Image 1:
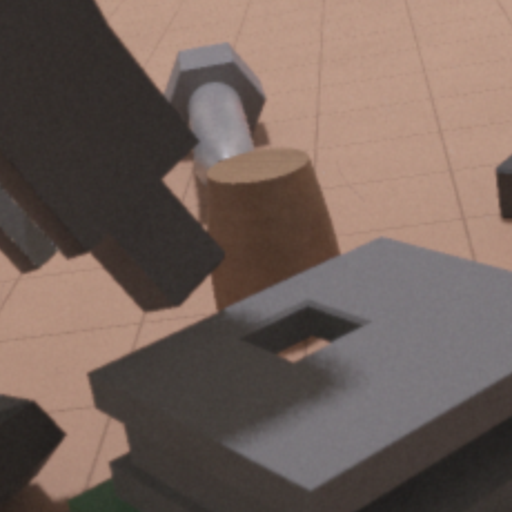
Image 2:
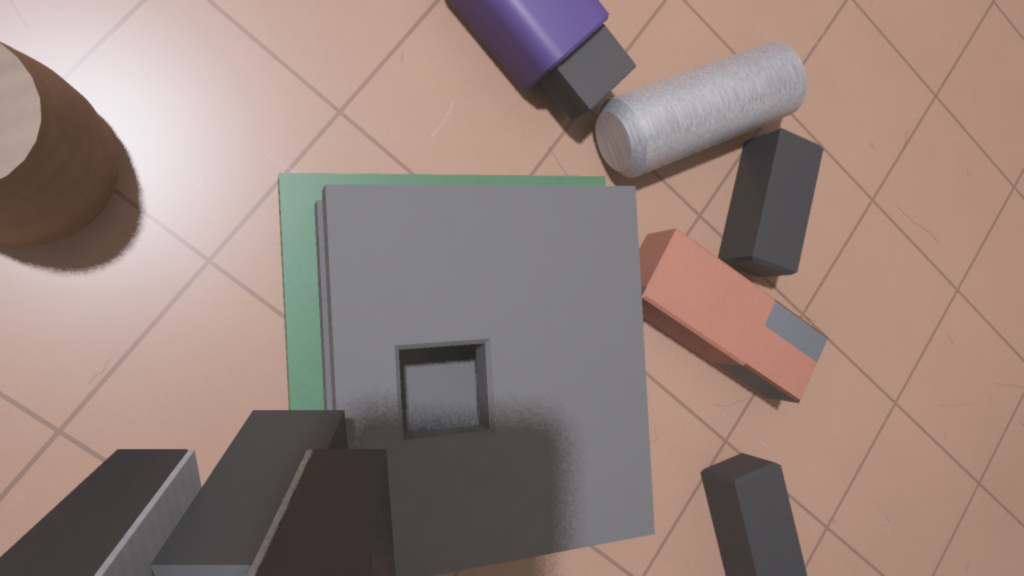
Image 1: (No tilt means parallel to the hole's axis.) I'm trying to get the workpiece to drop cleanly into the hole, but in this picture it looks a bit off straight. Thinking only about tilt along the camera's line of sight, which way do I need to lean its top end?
Toward the camera
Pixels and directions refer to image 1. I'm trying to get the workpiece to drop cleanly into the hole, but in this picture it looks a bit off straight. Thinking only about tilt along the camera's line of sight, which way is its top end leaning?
Away from the camera
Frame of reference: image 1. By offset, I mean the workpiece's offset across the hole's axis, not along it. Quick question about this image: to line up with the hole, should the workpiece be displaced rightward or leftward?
It should be displaced rightward.
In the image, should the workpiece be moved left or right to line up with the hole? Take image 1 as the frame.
Right
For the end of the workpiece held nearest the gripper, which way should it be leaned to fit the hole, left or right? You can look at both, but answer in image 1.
right
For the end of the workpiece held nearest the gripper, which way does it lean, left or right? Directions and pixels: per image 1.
left
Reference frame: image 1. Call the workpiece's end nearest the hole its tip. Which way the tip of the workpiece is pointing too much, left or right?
It points too much to the right.
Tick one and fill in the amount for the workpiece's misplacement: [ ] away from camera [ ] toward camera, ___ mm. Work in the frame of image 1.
Away from camera, 14.6 mm
